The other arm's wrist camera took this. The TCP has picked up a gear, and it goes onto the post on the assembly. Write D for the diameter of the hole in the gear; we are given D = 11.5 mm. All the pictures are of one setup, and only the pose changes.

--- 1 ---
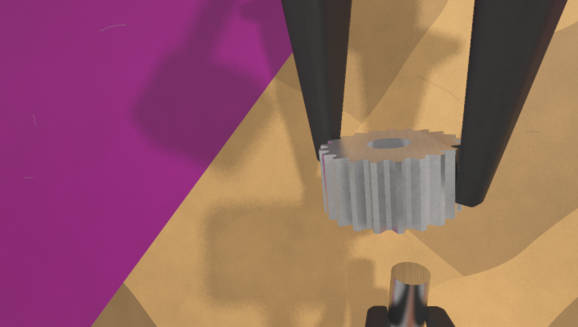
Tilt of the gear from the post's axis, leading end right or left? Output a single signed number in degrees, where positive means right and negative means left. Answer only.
6

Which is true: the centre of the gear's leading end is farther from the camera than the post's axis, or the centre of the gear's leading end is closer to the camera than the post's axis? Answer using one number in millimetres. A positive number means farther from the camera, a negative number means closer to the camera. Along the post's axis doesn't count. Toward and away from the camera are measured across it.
1.5
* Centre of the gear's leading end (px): (391, 205)
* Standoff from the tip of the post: 19.9 mm

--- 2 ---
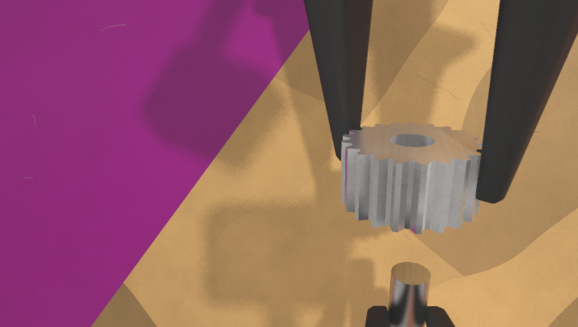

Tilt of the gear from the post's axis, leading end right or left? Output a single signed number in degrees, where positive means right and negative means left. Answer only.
1

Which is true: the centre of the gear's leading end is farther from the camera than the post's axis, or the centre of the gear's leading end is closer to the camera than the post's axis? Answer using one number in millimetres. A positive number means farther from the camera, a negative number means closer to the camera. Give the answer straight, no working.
3.6
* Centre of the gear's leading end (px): (407, 200)
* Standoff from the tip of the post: 20.6 mm

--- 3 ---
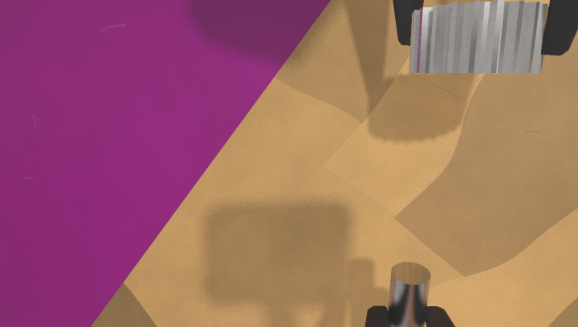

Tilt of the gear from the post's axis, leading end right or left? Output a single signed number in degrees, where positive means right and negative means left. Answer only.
2

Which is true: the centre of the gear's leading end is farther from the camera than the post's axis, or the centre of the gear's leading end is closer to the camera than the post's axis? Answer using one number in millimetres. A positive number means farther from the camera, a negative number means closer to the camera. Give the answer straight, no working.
31.9
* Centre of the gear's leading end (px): (471, 73)
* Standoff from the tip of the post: 51.1 mm

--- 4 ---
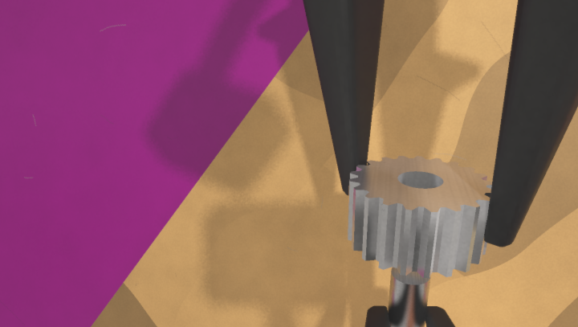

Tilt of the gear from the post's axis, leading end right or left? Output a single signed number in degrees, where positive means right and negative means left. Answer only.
0

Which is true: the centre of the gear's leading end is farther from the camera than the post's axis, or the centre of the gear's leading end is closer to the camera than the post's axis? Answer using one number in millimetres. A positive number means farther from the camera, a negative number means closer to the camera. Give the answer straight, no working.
0.0
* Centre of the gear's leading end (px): (414, 237)
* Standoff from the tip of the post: 11.4 mm

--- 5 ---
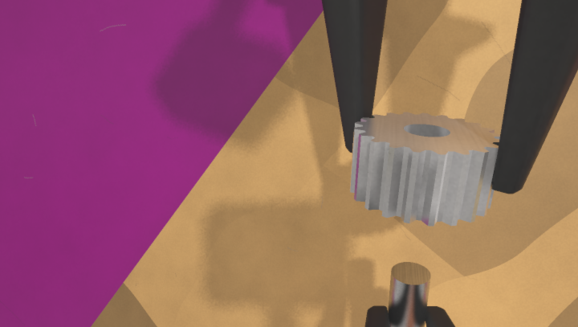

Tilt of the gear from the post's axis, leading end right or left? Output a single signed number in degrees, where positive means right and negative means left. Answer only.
-2

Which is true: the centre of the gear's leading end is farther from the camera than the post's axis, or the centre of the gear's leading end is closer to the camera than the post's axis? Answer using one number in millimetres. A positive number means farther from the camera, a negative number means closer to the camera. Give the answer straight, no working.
2.7
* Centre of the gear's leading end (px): (417, 192)
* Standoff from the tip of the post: 23.7 mm
